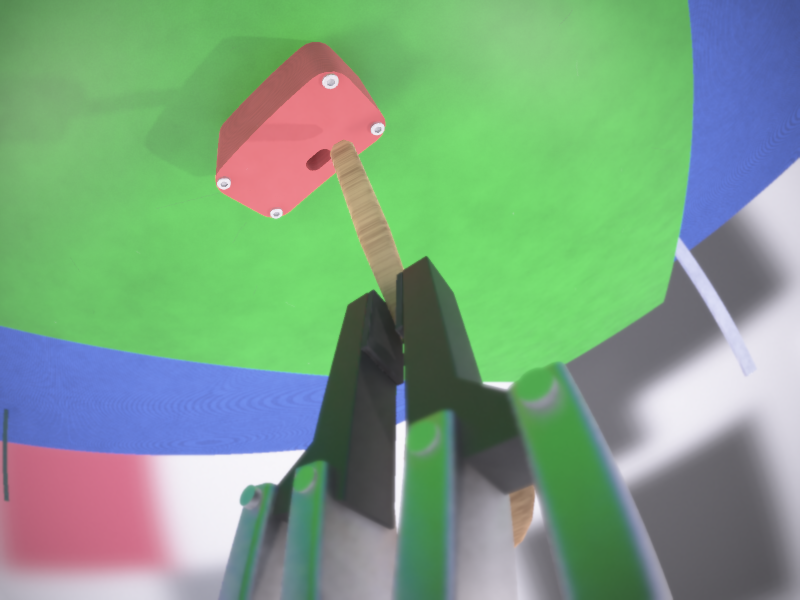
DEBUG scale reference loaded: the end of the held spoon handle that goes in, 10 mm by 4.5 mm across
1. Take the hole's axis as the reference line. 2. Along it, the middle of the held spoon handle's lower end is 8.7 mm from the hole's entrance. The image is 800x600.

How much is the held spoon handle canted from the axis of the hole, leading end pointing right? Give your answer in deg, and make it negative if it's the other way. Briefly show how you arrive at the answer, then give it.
Leading end at (339, 144)
50 mm back along its center line: (374, 233)
If it were straight, that would be at (374, 234)
The difference has a component of 0.2 px right
At about 3.32 px/mm, that's 0.2 / 3.32 = 0.1 mm
Its back end leans asin(0.1 / 50) = 0° that way
Answer: 0

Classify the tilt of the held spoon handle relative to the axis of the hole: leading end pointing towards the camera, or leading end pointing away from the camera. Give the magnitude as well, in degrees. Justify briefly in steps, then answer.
Leading end at (339, 144)
50 mm back along its center line: (374, 233)
If it were straight, that would be at (374, 234)
The difference has a component of 1.2 px towards the camera
At about 2.1 px/mm, that's 1.2 / 2.1 = 0.6 mm
Its back end leans asin(0.6 / 50) = 1° that way, so its leading end points away from the camera
Answer: away, 1°

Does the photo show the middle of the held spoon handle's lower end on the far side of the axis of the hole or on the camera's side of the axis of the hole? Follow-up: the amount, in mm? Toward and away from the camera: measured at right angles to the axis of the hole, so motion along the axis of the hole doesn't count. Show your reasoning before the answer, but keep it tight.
Leading end at (339, 144), hole at (319, 159)
Gap along the axis ≈ 8.7 mm
Pushed straight in, it lands at (335, 133)
Its miss has a component of 19.9 px towards the camera
Scale that way ≈ 1.89 px/mm
Offset = 19.9 / 1.89 = 10.5 mm
Answer: camera's side, 10.5 mm

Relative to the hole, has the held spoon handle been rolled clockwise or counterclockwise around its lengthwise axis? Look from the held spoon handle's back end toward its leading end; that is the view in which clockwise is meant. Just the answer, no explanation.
clockwise

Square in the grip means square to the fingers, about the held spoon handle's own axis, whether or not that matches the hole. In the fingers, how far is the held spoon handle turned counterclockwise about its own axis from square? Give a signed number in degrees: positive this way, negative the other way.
-10
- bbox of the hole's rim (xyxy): [306, 148, 332, 170]
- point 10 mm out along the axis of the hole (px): (323, 173)
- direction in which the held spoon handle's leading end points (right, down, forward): [-0.32, -0.82, 0.48]
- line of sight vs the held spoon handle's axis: 35°
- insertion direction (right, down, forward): [-0.32, -0.82, 0.47]
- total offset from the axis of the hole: 14.5 mm
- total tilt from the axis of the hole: 1°
